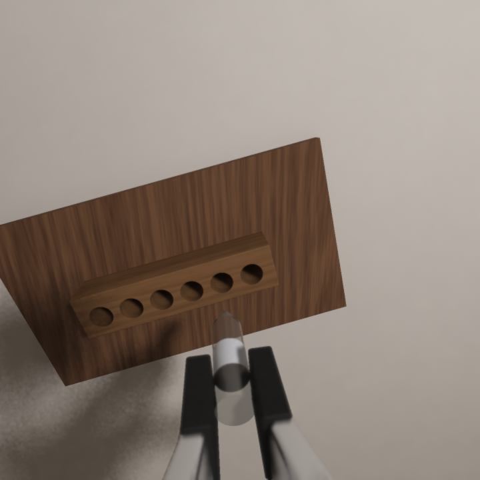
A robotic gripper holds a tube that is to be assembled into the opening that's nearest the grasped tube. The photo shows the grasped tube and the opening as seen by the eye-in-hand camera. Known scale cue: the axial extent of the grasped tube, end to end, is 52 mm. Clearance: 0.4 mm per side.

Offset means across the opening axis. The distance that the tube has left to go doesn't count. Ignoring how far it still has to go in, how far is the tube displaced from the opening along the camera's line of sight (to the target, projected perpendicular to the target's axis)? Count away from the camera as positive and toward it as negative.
-3.5 mm
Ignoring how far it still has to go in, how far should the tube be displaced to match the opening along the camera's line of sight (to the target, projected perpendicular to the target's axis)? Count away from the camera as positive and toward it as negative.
+3.5 mm
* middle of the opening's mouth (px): [221, 282]
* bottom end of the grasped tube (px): [224, 313]
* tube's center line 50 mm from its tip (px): [234, 405]
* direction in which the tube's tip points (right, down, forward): [-0.10, -0.33, 0.94]
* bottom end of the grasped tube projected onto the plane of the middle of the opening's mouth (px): [221, 277]
